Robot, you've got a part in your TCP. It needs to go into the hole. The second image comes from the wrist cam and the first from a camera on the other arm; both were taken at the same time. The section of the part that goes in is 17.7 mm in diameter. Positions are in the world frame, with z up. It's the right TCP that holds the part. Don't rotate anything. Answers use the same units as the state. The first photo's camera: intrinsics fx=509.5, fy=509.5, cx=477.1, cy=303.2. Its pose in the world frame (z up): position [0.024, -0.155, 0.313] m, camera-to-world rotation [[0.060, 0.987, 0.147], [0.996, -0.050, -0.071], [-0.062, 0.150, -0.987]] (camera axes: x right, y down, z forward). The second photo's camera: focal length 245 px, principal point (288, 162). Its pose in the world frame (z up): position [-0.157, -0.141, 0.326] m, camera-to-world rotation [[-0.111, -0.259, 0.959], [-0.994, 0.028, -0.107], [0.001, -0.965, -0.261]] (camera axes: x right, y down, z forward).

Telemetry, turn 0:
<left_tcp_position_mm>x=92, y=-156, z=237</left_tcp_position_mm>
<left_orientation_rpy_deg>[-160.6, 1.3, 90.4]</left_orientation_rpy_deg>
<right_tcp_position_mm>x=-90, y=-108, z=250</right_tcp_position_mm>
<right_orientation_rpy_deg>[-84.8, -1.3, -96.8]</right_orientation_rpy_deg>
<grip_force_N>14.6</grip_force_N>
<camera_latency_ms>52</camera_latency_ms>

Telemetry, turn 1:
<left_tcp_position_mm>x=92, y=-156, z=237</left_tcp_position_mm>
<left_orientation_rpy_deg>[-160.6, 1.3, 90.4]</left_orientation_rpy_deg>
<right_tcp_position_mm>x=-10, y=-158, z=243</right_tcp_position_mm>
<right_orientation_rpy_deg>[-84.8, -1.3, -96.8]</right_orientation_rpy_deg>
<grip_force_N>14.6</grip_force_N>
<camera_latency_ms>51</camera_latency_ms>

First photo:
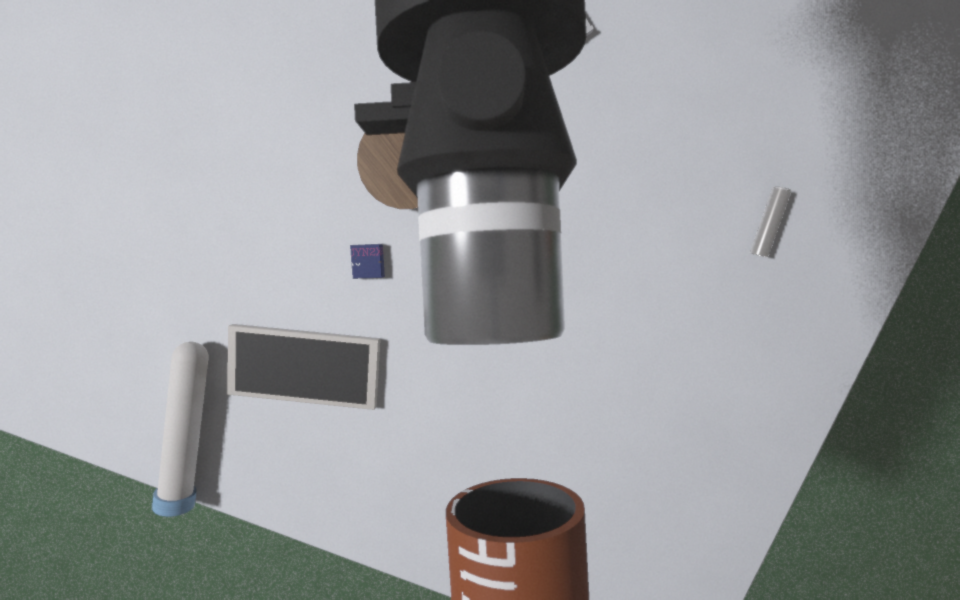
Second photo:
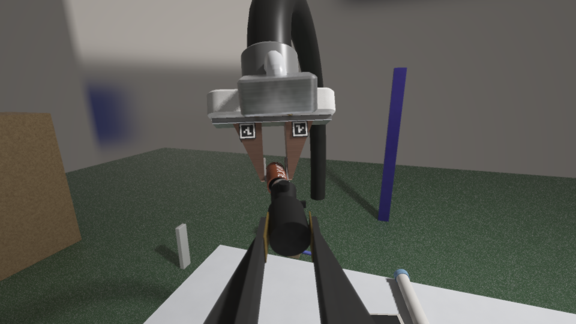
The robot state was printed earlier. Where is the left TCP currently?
x=92, y=-156, z=237
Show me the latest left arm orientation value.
[-160.6, 1.3, 90.4]
